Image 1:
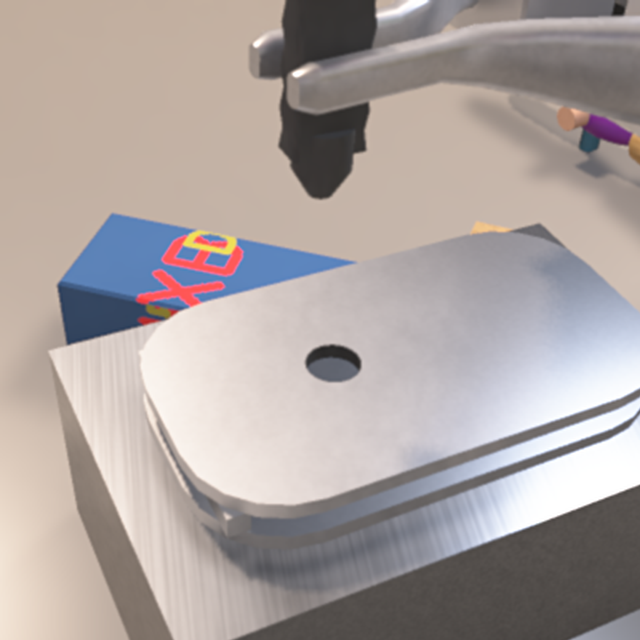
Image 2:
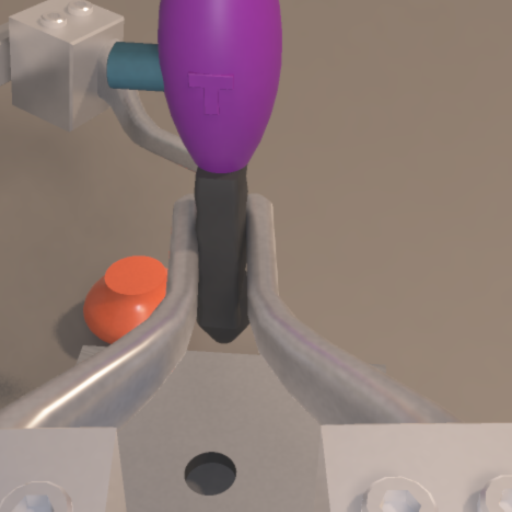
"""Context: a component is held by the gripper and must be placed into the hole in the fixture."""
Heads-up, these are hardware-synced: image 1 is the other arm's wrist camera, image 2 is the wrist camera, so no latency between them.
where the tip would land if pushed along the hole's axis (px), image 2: [229, 463]
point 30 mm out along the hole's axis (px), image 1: [347, 160]
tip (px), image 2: [224, 335]
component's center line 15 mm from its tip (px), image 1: [327, 67]
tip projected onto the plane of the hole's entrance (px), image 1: [312, 354]
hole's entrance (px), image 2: [210, 473]
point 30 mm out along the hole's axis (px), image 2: [200, 312]

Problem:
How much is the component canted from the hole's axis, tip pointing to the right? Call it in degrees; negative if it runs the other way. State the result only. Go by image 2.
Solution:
-1

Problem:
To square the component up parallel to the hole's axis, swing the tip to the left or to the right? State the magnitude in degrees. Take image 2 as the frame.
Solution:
1° right
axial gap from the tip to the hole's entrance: 24.8 mm
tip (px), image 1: [319, 192]
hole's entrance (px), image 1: [333, 363]

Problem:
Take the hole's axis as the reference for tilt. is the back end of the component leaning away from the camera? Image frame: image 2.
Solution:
no

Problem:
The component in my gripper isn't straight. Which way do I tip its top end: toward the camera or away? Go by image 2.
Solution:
Away from the camera.
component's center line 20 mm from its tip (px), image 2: [222, 207]
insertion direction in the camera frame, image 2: [0.02, 0.83, 0.55]

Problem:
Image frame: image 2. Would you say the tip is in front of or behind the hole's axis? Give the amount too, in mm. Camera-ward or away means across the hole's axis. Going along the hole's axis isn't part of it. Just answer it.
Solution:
1.4 mm behind

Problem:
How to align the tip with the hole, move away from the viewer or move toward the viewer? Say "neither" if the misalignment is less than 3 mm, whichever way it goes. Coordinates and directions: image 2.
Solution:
neither

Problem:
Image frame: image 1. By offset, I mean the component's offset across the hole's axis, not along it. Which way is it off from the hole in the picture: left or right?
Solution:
Left

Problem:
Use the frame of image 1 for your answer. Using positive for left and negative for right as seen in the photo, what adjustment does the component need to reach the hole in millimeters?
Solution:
-2.8 mm
